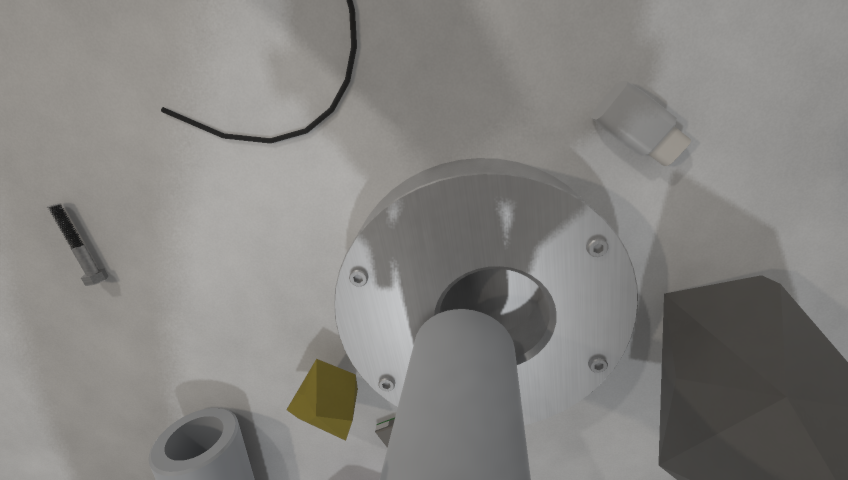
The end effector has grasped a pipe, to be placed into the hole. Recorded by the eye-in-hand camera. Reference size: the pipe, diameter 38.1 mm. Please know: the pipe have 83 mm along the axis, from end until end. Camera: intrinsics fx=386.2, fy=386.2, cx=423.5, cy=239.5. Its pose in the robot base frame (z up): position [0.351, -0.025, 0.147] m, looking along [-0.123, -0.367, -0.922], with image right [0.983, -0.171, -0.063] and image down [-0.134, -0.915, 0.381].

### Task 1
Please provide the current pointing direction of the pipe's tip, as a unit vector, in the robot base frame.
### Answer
[0.07, -0.01, -1.00]

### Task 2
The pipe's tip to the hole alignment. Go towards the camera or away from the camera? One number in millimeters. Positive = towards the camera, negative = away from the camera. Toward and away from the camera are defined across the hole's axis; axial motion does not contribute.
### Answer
11.1

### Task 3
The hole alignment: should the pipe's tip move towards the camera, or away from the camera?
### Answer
towards

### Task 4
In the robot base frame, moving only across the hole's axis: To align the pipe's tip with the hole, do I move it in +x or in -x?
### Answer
+x

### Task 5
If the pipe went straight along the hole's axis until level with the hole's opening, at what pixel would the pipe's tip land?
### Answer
[463, 347]

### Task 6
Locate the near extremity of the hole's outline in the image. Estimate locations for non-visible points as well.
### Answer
[489, 271]

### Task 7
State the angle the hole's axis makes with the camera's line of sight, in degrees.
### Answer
35

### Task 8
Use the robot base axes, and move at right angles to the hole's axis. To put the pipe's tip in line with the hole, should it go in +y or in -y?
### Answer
+y

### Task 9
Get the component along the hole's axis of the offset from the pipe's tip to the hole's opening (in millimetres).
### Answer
2.5

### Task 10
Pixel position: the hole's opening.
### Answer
[494, 320]

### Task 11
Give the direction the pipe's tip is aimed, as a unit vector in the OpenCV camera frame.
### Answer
[0.14, -0.38, 0.91]

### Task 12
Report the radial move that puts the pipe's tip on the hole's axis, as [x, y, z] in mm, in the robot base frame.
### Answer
[13.0, 10.7, 0.0]

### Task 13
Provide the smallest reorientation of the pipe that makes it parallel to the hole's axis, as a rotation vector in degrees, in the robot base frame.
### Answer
[0, 4, 0]

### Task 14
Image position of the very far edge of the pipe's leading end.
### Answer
[468, 390]

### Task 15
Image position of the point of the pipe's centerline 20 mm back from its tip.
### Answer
[461, 391]

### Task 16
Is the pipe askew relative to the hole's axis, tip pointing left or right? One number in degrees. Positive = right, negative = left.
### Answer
4

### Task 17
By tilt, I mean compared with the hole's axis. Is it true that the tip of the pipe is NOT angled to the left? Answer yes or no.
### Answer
yes

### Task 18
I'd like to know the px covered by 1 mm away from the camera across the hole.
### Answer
2.3

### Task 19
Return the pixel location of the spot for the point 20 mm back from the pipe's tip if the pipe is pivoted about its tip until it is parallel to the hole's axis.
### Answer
[465, 391]

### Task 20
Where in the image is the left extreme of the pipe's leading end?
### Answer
[414, 353]

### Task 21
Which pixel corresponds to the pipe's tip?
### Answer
[463, 352]
